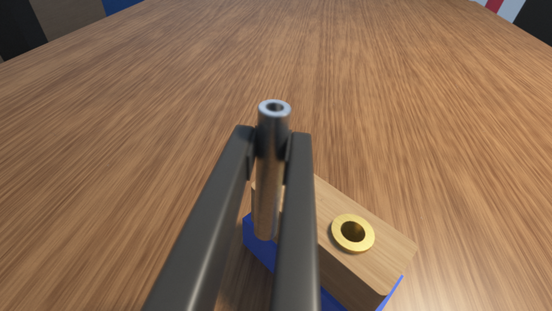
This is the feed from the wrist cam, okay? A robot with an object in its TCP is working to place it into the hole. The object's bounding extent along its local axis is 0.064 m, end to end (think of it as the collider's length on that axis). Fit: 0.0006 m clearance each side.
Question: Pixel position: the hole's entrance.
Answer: [352, 231]
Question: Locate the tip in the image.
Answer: [265, 230]
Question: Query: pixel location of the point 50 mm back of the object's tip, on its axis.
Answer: [272, 143]
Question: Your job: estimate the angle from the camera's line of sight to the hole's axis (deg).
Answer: 38 degrees
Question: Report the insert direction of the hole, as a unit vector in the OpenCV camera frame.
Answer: [-0.06, 0.75, 0.66]
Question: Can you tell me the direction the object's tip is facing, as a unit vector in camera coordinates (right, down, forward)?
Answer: [-0.07, 0.77, 0.63]
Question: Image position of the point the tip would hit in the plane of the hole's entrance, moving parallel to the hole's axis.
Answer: [265, 233]
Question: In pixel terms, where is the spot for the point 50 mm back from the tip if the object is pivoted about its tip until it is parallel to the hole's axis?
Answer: [271, 146]
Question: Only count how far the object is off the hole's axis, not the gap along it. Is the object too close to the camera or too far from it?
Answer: Too close
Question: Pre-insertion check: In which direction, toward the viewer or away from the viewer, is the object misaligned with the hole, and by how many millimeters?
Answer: Toward the viewer, 15.1 mm
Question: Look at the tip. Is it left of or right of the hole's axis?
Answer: left
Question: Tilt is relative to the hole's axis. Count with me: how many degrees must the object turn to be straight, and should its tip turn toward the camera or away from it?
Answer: 2 degrees, away from the camera.
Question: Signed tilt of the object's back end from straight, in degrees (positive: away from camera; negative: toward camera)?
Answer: +2°
